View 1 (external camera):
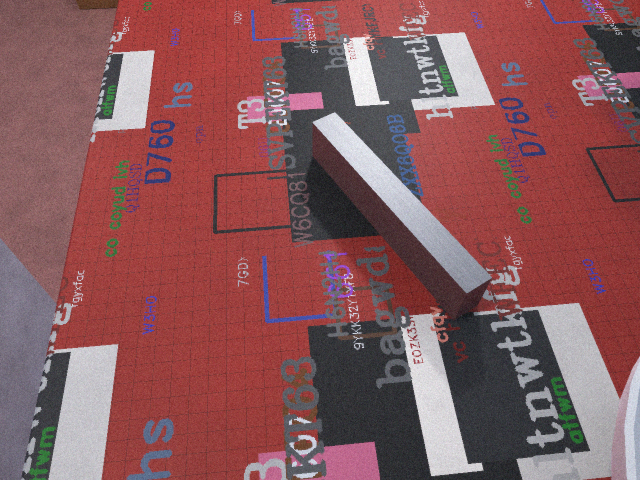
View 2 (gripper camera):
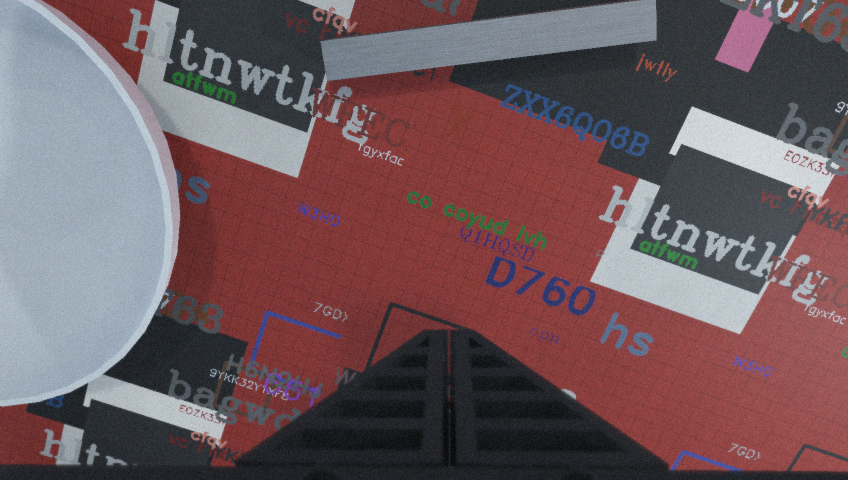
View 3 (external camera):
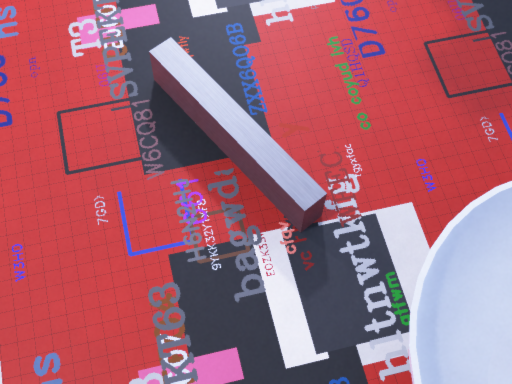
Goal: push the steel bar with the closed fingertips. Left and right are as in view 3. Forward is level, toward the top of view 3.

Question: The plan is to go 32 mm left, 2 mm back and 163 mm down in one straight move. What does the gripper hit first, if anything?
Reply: Nothing
